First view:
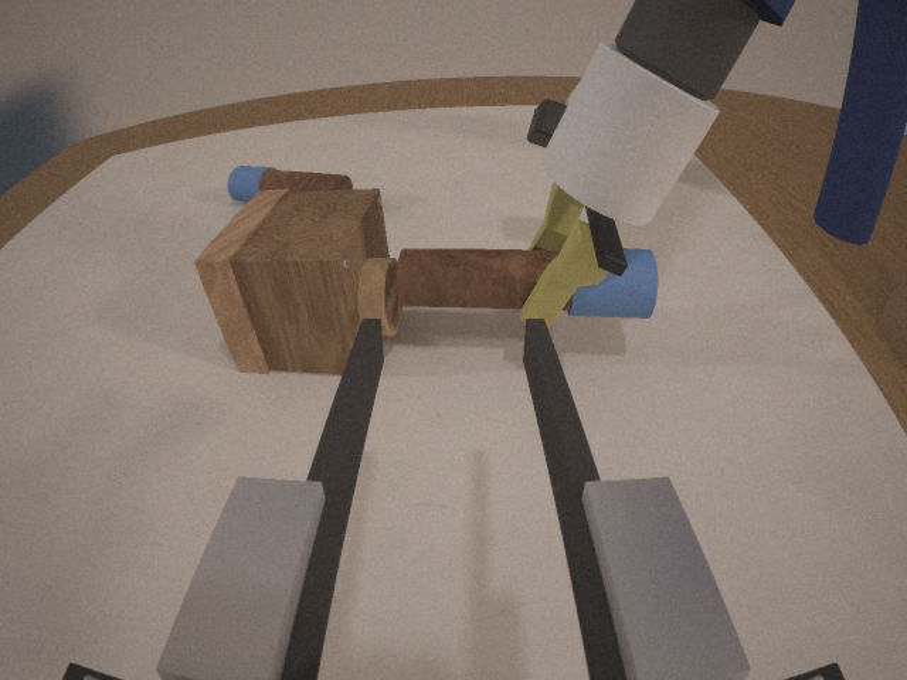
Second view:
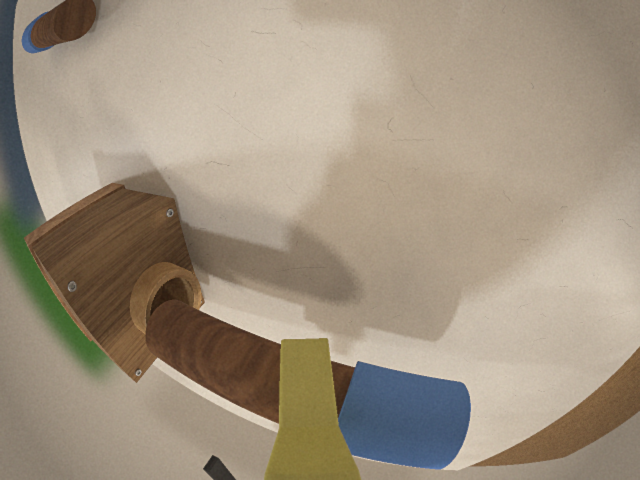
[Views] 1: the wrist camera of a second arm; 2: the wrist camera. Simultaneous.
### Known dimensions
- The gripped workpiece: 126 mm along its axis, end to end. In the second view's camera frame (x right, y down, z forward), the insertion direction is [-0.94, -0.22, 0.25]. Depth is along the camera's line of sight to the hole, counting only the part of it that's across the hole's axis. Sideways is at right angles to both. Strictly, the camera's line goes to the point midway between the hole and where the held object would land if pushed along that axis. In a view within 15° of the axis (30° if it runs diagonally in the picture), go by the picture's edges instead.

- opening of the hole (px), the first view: (394, 297)
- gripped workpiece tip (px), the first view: (403, 277)
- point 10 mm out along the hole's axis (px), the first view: (412, 297)
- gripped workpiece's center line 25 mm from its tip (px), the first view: (451, 278)
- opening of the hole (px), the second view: (176, 308)
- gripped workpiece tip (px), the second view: (168, 328)
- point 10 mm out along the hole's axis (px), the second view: (189, 315)
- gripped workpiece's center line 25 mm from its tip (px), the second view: (207, 350)
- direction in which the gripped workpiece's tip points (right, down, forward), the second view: [-0.94, -0.21, 0.26]
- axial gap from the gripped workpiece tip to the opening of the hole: 6.5 mm
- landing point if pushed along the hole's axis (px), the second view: (160, 323)
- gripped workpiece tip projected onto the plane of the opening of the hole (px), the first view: (391, 277)

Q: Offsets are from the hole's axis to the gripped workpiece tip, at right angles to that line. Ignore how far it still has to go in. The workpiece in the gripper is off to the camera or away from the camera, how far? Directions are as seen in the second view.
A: To the camera, 5.5 mm.

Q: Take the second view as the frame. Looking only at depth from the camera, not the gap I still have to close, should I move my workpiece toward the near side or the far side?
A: Toward the far side.

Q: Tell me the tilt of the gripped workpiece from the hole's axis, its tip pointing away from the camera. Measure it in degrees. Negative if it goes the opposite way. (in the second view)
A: 1

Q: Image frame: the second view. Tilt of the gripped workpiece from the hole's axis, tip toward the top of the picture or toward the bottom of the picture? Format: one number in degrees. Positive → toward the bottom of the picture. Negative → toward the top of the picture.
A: 0

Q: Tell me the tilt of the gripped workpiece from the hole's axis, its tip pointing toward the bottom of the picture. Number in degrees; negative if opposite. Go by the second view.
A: 0

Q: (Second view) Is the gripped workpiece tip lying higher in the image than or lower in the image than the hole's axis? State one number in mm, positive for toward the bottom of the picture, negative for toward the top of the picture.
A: 11.1

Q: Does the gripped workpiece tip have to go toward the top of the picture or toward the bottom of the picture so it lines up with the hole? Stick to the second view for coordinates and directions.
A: up
